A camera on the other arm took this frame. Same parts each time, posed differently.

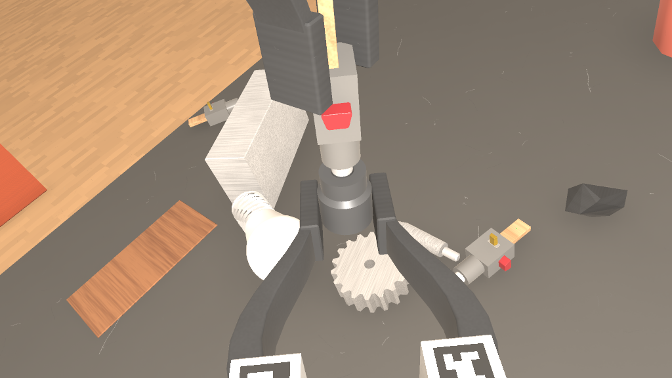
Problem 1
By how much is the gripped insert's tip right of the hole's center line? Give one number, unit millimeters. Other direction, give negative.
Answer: 0.0
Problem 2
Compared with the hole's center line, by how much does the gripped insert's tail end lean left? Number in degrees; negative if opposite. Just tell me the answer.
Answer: 0.0
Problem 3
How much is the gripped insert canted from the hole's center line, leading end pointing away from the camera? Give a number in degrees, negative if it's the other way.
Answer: 0.0

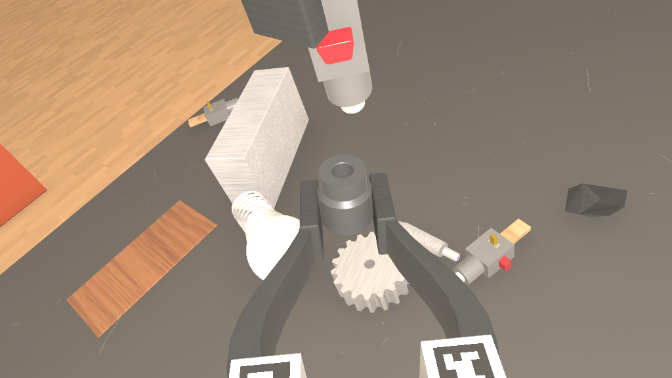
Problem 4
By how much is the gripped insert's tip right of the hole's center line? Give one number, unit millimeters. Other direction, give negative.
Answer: 4.9
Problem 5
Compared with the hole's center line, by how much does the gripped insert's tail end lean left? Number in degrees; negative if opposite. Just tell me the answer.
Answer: 6.7
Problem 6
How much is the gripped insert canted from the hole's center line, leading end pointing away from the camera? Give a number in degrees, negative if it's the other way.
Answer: 10.3

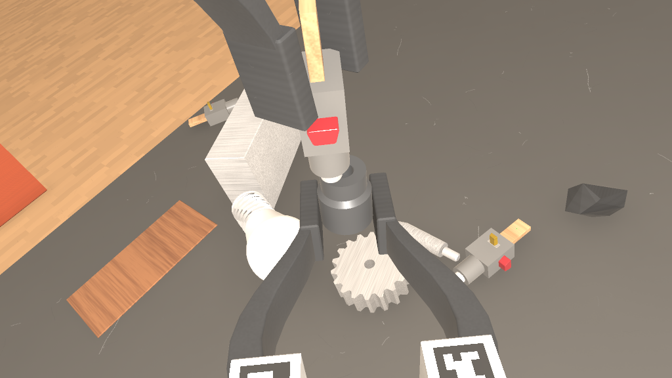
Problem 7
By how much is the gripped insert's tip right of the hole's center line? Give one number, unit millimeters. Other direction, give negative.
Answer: -3.7
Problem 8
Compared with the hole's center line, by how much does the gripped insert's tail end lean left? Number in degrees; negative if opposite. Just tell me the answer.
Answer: 0.5
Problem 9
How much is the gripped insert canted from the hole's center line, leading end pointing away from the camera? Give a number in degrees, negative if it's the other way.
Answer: 5.5

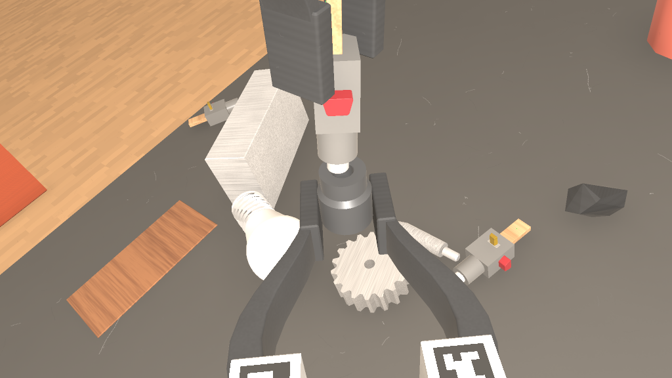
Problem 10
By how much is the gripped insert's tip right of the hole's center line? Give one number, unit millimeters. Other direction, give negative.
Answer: -1.3
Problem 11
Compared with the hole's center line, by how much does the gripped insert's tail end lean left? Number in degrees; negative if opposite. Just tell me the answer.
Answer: -3.8
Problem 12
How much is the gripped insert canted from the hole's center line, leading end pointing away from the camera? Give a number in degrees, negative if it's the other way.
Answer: -5.1
